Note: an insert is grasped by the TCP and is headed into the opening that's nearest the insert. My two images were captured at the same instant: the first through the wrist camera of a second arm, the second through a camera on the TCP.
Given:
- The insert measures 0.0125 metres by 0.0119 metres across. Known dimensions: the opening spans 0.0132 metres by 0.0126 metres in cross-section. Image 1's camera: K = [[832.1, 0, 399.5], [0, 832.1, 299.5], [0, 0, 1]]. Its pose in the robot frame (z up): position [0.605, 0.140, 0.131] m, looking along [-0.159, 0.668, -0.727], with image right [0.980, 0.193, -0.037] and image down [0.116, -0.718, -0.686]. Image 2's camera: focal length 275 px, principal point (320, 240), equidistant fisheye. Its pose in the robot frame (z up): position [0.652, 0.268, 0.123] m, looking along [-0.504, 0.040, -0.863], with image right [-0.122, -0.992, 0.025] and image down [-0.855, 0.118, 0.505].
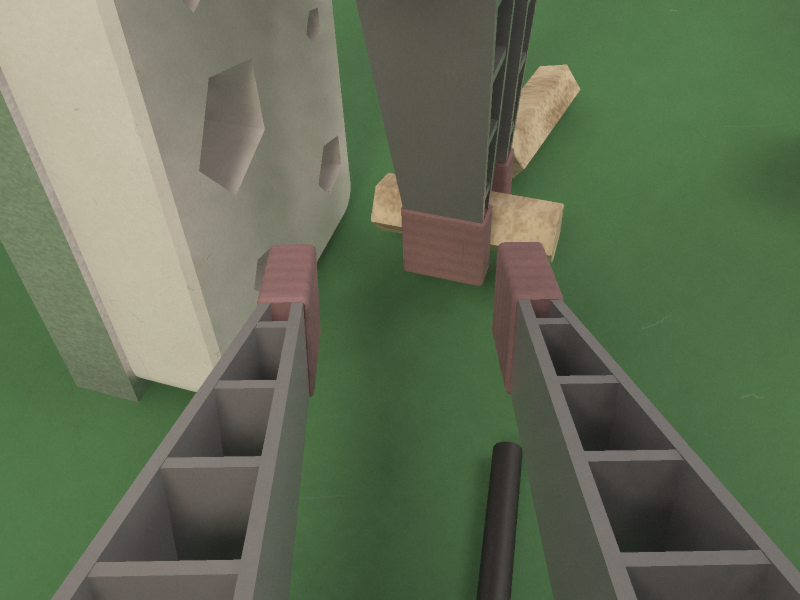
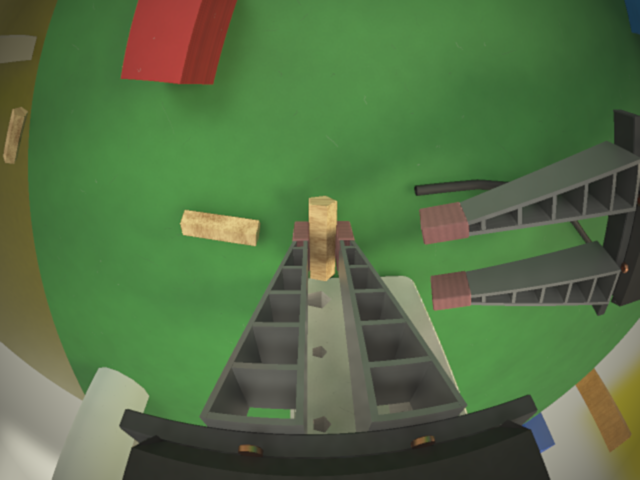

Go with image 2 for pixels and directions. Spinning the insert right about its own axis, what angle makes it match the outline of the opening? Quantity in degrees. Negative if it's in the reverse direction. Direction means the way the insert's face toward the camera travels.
0

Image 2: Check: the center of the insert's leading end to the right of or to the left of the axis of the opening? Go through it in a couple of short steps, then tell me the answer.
Tip at (321, 273), opening at (317, 299)
Gap along the axis ≈ 11.8 mm
Pushed straight in, it lands at (321, 291)
Its miss has a component of 3.4 px right
Scale that way ≈ 1.95 px/mm
Offset = 3.4 / 1.95 = 1.7 mm
Answer: Right

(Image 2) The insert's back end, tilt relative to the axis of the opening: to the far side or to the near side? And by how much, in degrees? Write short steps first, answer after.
If it were straight, the insert would be seen about 53° from end-on
It's seen about 53° from end-on
Its back end leans 53 - 53 = 0°
Answer: 0°

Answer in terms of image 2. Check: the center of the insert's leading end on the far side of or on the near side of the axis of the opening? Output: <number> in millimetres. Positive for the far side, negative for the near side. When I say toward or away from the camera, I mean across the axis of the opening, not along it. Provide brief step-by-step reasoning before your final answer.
Image 2: tip at (321, 273), opening at (317, 299)
Image 1: tip at (380, 201), opening at (330, 165)
Let g be the gap along the axis, d the offset away from image 2's camera, and s the offset to the right in image 2
s ≈ 1.7 mm
In image 2 it looks 12.7 mm out along the axis: 0.74 g + 0.68 d - 0.01 s = 12.7
In image 1 it looks 5.8 mm across the axis (down is positive): 0.78 d + 0.62 s = 5.8
Solving: g = 11.6 mm, d = 6.1 mm
Answer: 6.1
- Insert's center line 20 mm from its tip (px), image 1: (469, 218)
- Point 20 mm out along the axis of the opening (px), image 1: (418, 181)
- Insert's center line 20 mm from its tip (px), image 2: (321, 238)
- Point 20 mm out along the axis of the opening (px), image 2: (317, 267)
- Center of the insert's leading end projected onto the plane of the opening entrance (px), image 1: (329, 192)

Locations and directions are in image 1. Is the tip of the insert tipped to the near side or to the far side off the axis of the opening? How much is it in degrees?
0°

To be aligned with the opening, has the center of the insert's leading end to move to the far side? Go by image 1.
No
